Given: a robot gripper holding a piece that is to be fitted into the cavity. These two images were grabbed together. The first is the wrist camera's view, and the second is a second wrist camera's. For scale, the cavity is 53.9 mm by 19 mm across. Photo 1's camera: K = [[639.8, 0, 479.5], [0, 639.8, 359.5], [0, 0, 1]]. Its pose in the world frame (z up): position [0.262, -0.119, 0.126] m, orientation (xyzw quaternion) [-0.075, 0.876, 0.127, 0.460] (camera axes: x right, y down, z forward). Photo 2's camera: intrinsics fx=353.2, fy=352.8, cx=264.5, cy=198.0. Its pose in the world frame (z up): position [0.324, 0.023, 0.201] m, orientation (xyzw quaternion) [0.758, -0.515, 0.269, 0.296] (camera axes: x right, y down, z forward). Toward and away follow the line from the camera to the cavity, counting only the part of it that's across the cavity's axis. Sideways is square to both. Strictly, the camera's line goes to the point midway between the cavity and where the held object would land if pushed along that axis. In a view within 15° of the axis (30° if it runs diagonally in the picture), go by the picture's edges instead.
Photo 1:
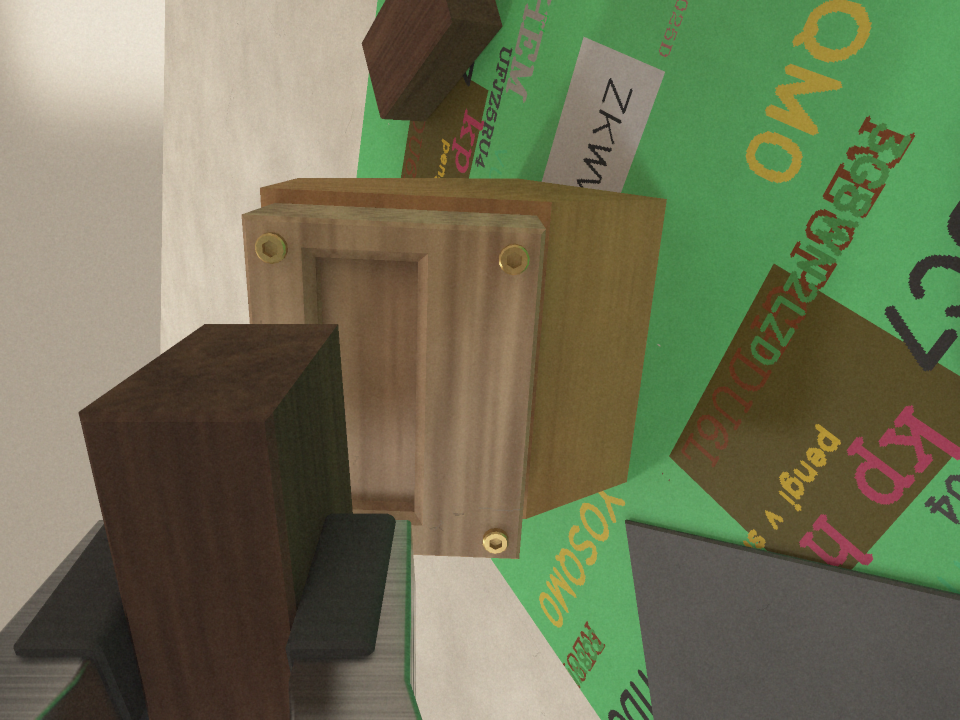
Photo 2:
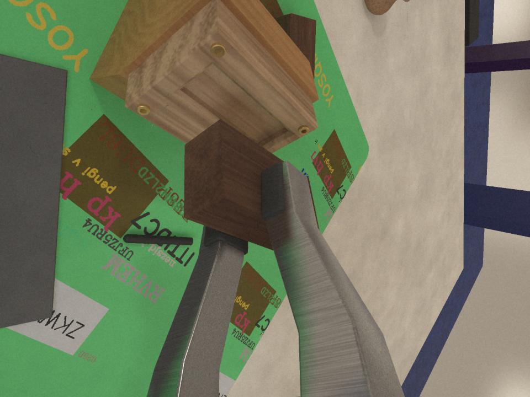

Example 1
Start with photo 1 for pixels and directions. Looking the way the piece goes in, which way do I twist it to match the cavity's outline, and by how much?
Clockwise, 3°

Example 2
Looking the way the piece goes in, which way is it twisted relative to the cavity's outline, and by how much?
Counterclockwise, 3°

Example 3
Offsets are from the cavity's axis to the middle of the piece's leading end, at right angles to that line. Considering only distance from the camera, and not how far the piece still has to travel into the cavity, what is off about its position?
It is too far from the camera

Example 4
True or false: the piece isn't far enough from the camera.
False

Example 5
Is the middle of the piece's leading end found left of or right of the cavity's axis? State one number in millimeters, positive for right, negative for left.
-5

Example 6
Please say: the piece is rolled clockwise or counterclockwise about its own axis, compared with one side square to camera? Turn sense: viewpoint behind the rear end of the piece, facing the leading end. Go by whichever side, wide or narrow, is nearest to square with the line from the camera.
Counterclockwise
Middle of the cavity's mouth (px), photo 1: (366, 397)
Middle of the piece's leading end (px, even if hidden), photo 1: (291, 490)
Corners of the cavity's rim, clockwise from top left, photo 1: (312, 259), (417, 263), (413, 517), (323, 513)
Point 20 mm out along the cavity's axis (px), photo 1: (346, 444)
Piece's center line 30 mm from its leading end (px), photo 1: (215, 637)
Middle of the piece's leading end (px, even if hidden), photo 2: (252, 161)
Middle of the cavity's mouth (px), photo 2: (239, 115)
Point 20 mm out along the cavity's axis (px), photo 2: (242, 149)
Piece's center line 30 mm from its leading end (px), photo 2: (260, 229)
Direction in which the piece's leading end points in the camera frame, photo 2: [-0.11, -0.86, 0.50]
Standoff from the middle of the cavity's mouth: 31 mm
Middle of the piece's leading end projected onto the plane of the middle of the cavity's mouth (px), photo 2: (246, 105)
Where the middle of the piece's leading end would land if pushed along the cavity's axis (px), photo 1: (335, 407)

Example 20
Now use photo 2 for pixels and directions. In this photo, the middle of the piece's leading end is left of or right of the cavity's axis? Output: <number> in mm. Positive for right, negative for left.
4
